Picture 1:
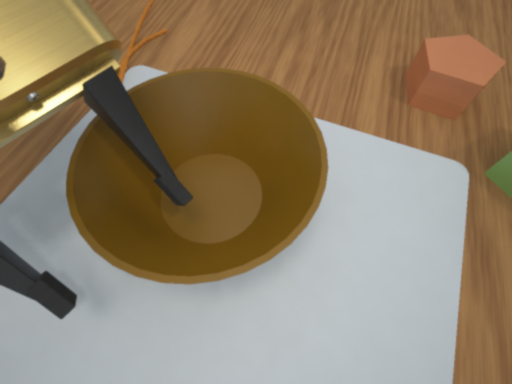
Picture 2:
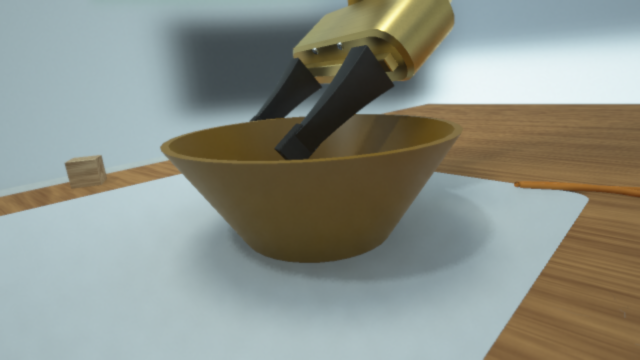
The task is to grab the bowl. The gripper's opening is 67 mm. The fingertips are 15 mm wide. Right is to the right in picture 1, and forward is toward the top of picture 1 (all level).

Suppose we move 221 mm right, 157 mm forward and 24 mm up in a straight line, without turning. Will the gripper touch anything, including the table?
Yes.
